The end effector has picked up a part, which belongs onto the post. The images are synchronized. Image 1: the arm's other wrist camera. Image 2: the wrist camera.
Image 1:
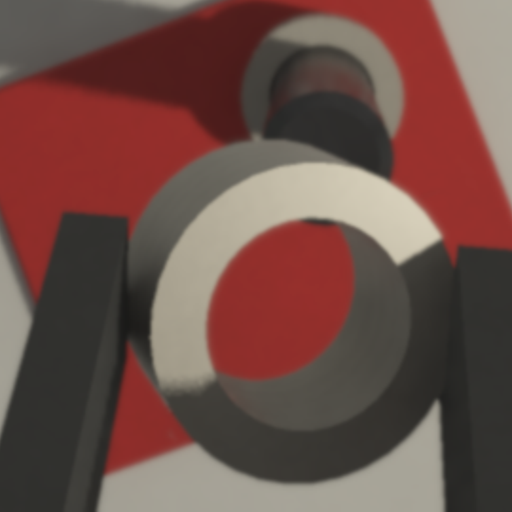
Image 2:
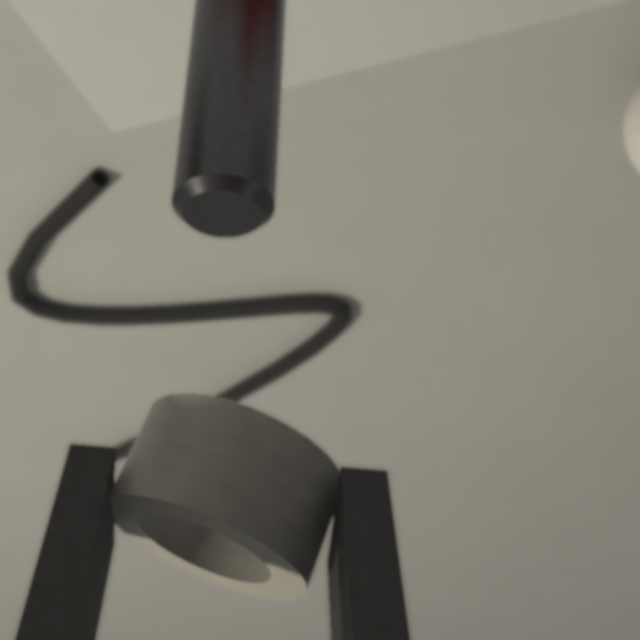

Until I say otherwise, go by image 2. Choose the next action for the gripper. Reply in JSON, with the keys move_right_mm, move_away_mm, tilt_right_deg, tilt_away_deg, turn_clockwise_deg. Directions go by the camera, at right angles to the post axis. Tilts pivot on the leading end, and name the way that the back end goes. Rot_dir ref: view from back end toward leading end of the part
{"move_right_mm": -4.1, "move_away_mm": 4.3, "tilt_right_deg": 18, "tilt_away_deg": -1, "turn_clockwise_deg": 0}
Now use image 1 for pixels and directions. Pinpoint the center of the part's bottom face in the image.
(262, 284)
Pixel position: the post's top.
(326, 160)
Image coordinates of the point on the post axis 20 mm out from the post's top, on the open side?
(328, 200)
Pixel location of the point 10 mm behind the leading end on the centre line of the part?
(307, 322)
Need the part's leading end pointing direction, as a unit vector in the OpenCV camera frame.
[-0.23, -0.02, 0.97]
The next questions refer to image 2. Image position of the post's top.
(222, 214)
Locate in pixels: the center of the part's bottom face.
(245, 447)
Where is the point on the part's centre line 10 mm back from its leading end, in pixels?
(205, 544)
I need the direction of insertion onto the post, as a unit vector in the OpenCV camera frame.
[0.10, -0.84, 0.53]
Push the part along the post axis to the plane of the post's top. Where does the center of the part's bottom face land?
(261, 194)
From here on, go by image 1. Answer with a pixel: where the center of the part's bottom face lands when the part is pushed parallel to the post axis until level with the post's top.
(273, 206)
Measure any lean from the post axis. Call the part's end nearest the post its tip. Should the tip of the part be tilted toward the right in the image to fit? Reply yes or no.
yes
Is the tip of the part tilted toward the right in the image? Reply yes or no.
no
